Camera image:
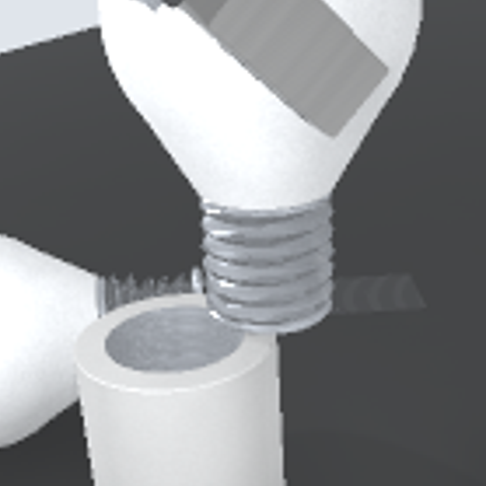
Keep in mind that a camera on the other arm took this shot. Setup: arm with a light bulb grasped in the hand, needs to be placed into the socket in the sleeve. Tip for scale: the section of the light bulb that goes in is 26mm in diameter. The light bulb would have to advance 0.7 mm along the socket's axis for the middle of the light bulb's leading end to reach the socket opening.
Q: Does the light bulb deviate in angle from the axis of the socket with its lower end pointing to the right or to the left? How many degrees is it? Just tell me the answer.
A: left, 1°

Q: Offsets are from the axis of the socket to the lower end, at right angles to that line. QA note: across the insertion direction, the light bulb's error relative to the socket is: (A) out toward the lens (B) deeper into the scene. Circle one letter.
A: B

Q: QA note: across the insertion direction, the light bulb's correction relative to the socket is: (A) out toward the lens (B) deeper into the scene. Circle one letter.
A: A

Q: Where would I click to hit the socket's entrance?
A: (174, 337)

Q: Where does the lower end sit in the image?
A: (269, 306)

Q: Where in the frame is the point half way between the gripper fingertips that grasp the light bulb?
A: (274, 61)

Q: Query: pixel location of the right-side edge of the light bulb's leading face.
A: (327, 302)

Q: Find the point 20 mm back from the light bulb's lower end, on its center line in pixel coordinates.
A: (266, 214)

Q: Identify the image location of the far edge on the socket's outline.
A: (175, 306)

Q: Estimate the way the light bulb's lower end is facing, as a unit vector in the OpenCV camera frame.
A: [0.06, 0.89, 0.45]

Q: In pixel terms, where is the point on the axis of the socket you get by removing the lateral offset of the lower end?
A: (174, 333)

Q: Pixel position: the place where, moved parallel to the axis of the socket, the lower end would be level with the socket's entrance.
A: (269, 309)
